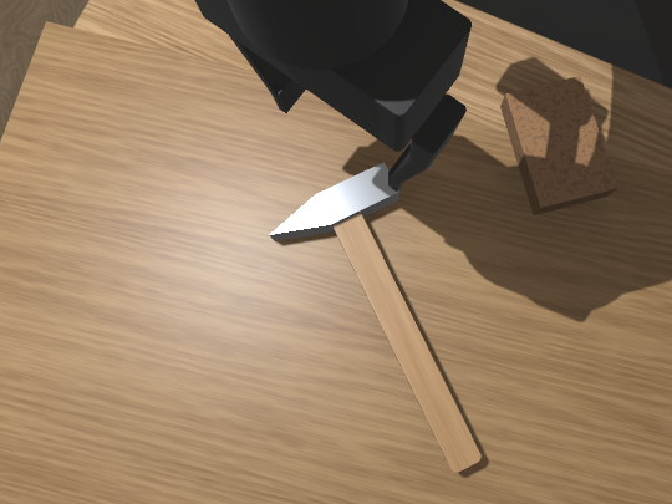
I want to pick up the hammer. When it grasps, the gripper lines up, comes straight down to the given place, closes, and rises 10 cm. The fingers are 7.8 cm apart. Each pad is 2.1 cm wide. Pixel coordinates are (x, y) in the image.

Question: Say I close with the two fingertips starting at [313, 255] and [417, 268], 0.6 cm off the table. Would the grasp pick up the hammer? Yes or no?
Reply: Yes
